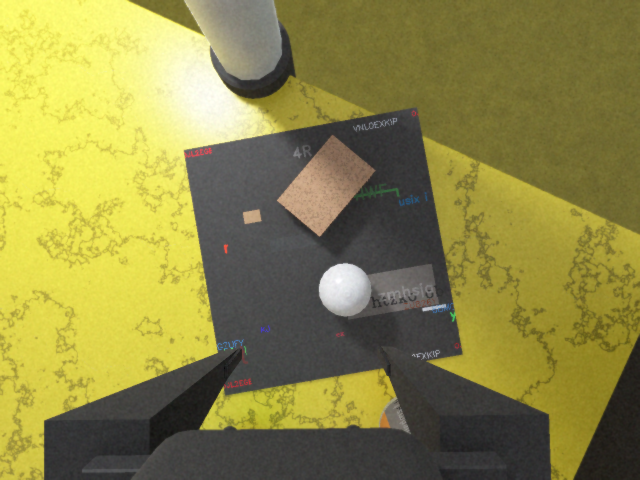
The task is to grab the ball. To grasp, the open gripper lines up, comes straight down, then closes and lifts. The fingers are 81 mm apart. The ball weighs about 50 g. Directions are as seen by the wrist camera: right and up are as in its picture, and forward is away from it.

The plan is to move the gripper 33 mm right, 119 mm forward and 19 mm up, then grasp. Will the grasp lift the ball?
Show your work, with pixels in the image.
Open fingertips: (306, 287) and (385, 286)
Their height above the table: 33 mm
Way in: clear.
The fingers overlap it by 21 mm from their tips.
Width at the pads: 51 mm
Once gripped, the pads press on it about 10° from head-on.
Weight: about 50 g
Center of mass: (345, 289), 4 mm horizontally from the middle of where it's gripped
The pads can hold that.
Answer: Yes.
